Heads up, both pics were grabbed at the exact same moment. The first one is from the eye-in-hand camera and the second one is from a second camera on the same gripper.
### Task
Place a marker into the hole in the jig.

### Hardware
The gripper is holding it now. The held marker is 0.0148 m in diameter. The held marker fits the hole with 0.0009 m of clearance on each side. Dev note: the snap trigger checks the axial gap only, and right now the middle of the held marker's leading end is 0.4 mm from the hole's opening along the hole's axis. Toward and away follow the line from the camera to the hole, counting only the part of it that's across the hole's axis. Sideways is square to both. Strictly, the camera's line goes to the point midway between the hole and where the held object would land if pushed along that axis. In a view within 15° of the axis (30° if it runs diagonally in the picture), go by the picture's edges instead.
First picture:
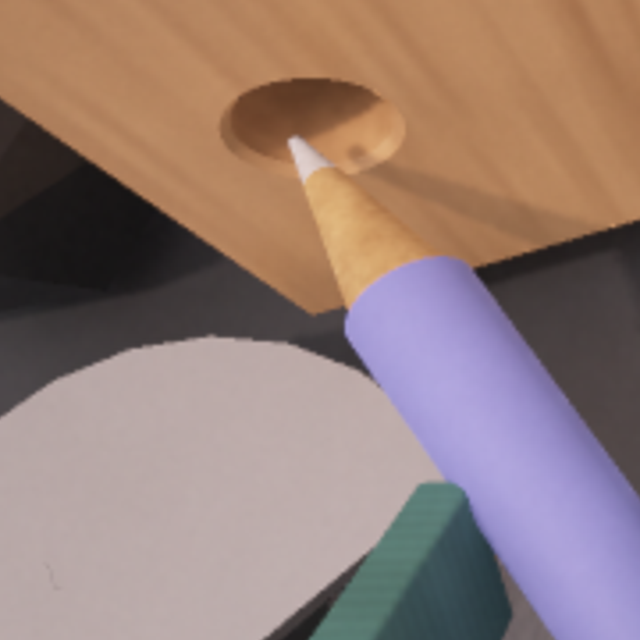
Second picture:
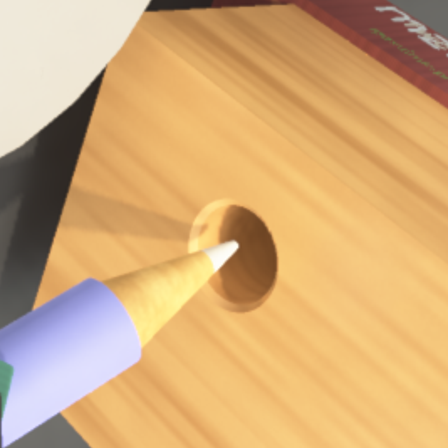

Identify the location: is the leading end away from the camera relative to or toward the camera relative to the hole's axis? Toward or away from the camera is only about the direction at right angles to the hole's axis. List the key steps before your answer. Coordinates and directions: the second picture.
The second picture: leading end at (234, 244), hole at (231, 257)
The first picture: leading end at (295, 141), hole at (315, 130)
Let g be the gap along the axis, d the offset away from the second picture's camera, and s the offset downward in the second picture
s ≈ -1.8 mm
In the second picture it looks -1.1 mm out along the axis: 0.66 g + 0.75 d + 0.01 s = -1.1
In the first picture it looks -2.2 mm across the axis (right is positive): 0.97 d + 0.26 s = -2.2
Solving: g = 0.4 mm, d = -1.8 mm
Answer: Toward
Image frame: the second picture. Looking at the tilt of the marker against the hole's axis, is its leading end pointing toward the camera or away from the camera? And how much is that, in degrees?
Toward, 18 degrees
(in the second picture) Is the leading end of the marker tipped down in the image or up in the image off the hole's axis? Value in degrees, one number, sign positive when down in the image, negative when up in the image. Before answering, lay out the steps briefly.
Leading end at (234, 244)
30 mm back along its center line: (86, 336)
If it were straight, that would be at (99, 287)
The difference has a component of 43.2 px down in the image
At about 6.86 px/mm, that's 43.2 / 6.86 = 6.3 mm
Its back end leans asin(6.3 / 30) = 12° that way, so its leading end points up in the image
Answer: -12
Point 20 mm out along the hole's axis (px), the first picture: (342, 286)
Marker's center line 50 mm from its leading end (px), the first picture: (535, 478)
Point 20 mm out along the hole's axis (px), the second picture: (146, 285)
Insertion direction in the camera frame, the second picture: [0.72, -0.30, 0.62]
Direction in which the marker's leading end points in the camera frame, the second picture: [0.79, -0.51, 0.33]
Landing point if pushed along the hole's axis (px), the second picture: (236, 244)
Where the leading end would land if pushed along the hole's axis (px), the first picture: (295, 138)
